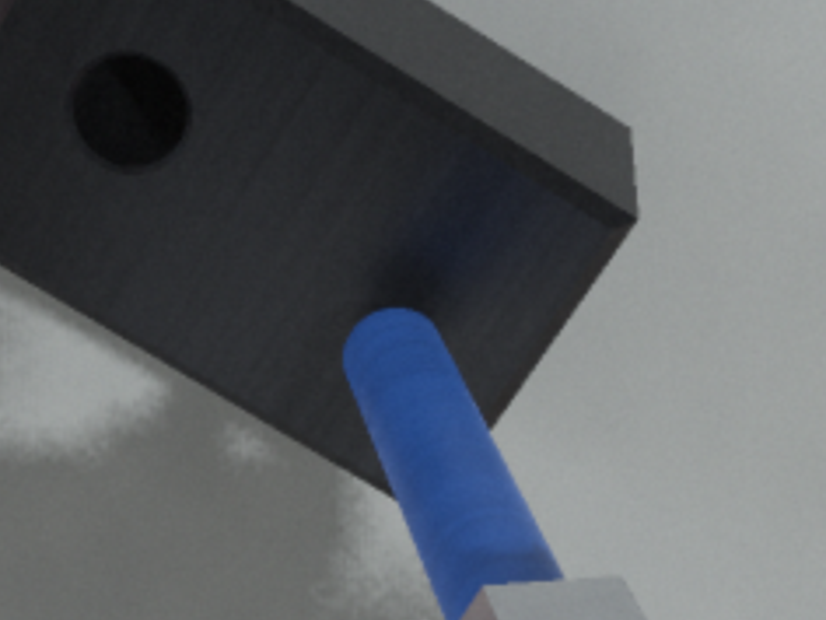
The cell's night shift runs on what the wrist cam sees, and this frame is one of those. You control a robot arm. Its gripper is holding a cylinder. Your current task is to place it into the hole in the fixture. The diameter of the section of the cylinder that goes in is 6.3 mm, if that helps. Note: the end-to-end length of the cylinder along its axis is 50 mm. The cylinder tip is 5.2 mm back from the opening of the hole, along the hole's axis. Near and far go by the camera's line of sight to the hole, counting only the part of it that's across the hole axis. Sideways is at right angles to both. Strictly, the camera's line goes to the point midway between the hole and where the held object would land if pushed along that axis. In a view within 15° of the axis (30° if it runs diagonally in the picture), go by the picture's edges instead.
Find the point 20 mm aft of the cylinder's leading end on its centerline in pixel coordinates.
[458, 498]

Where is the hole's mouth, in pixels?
[128, 113]

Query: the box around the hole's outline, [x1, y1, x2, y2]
[71, 57, 185, 168]

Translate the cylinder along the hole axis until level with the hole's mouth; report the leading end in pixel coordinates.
[397, 321]

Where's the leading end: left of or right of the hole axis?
right

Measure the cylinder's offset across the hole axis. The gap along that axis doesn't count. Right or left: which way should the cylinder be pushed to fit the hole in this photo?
It should be pushed to the left.

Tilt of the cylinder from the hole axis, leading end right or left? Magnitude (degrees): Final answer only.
15° left

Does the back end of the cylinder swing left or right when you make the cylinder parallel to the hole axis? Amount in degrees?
15° left

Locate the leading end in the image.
[390, 350]

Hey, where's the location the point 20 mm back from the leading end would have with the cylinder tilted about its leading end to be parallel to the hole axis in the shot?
[360, 485]

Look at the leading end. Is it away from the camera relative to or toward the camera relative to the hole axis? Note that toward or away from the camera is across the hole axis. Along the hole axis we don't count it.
away

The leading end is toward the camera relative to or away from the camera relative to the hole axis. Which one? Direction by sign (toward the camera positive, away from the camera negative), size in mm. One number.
-5

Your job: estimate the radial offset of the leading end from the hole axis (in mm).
22
